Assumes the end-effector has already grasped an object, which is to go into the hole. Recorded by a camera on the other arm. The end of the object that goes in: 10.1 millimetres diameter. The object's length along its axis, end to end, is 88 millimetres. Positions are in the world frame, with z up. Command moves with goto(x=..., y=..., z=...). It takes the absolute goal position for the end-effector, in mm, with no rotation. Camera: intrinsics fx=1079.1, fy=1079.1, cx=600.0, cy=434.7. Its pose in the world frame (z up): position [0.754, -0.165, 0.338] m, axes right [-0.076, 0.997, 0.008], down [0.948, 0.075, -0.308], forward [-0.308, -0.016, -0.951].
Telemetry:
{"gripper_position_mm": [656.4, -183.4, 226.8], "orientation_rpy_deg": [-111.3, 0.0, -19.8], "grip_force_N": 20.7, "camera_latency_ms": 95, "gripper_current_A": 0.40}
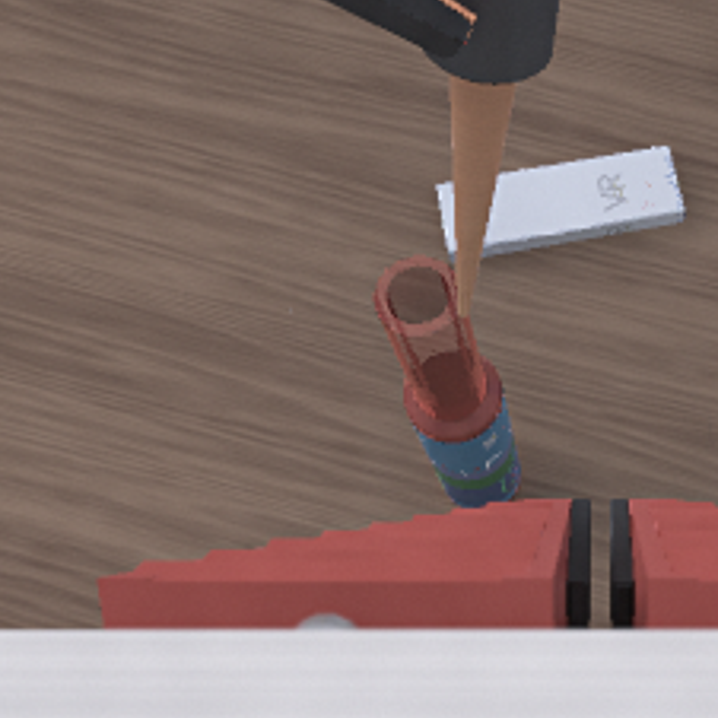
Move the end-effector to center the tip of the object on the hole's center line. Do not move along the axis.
goto(x=641.6, y=-197.3, z=226.8)
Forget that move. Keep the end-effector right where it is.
goto(x=656.4, y=-183.4, z=226.8)
